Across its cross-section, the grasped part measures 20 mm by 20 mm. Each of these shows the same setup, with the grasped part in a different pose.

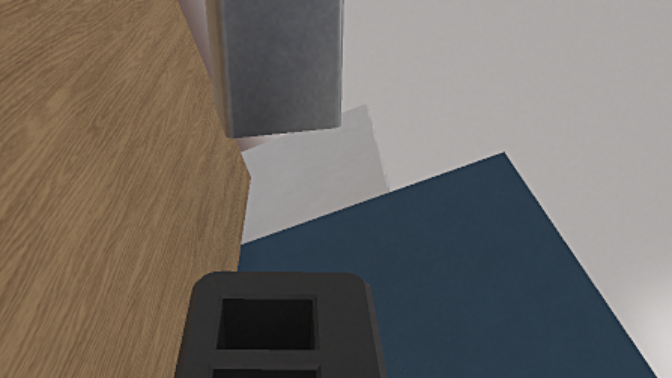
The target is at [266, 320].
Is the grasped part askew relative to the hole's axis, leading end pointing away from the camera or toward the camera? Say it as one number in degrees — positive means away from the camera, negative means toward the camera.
0.1

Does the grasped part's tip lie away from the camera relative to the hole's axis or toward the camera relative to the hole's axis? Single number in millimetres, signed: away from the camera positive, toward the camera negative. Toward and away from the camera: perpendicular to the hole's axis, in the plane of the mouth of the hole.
-0.9
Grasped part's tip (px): [274, 115]

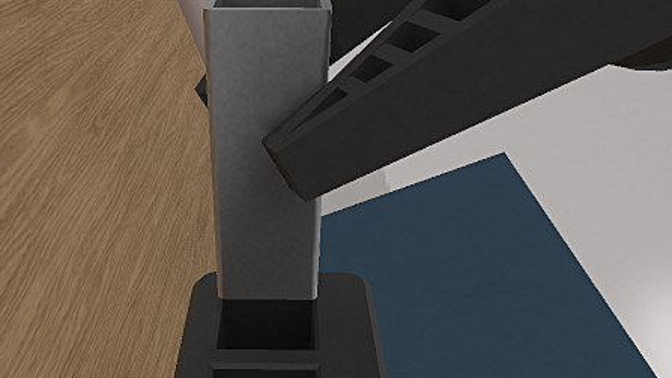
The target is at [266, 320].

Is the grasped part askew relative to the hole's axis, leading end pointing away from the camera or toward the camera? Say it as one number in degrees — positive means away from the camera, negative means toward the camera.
0.5

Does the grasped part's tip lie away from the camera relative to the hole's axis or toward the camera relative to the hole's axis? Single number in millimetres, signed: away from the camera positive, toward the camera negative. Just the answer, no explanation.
0.2

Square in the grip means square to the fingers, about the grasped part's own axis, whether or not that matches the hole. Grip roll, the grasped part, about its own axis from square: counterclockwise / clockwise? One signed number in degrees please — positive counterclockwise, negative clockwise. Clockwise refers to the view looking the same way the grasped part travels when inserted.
-25.9
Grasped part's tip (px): [268, 274]

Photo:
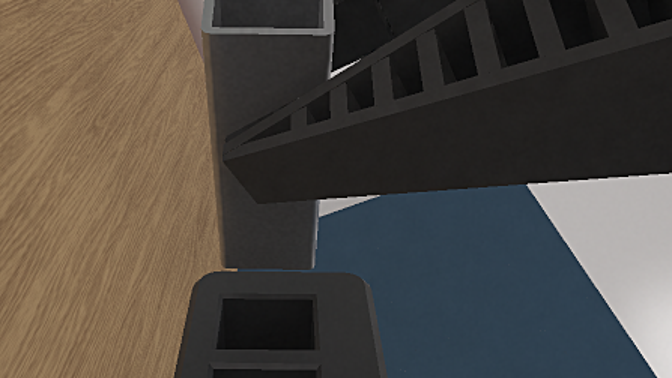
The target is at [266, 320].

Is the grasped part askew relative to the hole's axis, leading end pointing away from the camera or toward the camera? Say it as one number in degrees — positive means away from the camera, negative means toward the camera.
19.4

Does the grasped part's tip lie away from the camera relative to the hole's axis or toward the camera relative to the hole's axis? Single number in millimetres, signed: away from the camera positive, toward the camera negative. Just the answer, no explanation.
10.8

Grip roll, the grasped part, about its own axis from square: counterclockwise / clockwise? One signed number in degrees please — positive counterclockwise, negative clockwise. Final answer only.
0.0
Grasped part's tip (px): [268, 234]

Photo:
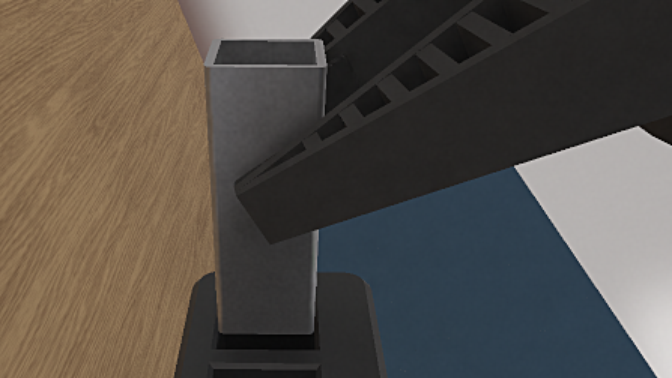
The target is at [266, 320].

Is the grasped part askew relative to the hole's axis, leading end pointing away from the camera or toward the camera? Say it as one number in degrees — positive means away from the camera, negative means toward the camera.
-0.1

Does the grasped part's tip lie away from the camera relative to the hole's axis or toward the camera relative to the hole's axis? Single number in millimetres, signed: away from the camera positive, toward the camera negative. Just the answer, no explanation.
-0.1

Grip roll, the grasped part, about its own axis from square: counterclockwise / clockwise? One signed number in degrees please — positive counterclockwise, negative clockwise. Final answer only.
-8.7
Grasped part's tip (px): [266, 308]

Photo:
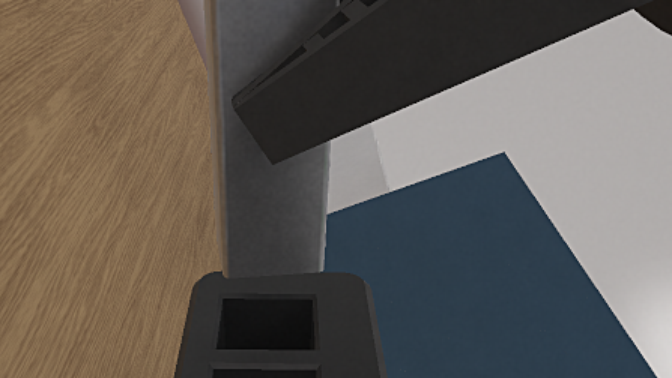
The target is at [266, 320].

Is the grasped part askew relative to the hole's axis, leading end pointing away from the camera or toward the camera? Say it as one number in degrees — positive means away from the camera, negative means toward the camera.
0.0

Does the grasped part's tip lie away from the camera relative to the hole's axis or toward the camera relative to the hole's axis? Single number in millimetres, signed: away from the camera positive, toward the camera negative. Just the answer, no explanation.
-0.1

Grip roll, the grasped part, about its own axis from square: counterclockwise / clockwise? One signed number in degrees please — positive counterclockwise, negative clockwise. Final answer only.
0.0
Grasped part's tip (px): [267, 251]

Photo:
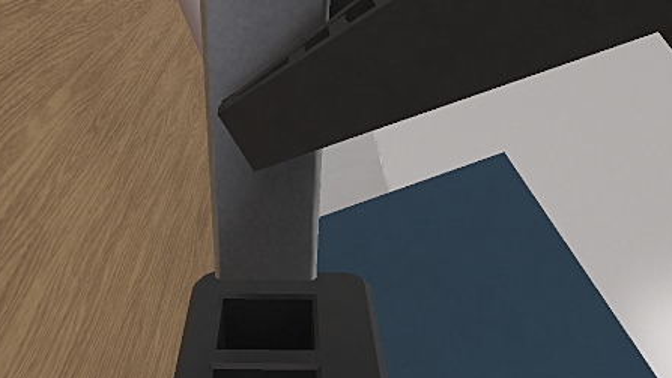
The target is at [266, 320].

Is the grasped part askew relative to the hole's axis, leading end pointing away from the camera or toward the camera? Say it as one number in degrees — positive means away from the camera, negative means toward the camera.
0.0

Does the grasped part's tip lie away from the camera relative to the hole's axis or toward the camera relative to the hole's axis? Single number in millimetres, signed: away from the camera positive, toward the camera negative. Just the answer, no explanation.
0.0

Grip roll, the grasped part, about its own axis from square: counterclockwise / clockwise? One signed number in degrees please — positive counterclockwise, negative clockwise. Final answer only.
0.0
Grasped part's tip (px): [266, 255]

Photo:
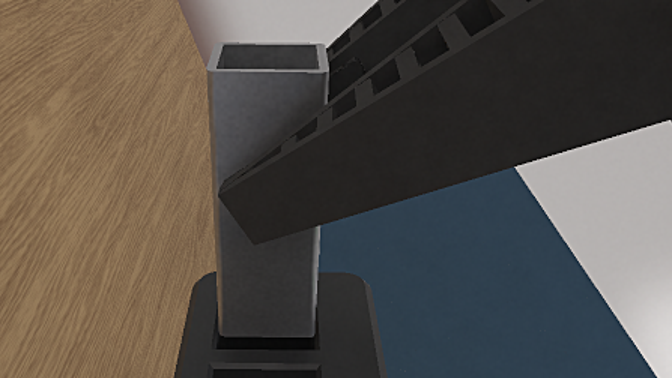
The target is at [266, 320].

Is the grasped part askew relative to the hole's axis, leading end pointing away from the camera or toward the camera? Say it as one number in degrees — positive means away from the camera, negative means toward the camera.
0.0

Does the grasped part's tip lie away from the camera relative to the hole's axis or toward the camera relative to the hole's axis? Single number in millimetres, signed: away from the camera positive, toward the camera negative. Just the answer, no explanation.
-0.2

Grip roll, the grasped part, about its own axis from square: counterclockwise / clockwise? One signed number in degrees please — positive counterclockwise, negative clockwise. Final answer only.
2.7
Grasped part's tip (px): [267, 311]

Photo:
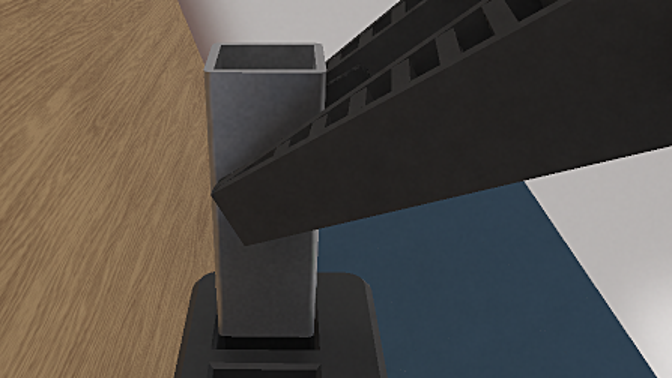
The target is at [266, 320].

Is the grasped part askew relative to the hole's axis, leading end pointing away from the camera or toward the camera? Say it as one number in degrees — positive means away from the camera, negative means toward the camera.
0.2

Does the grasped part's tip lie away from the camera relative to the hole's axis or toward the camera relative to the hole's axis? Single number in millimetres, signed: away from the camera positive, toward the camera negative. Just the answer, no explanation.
0.1

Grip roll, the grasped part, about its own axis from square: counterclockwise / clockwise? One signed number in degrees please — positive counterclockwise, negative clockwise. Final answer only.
6.6
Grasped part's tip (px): [267, 311]
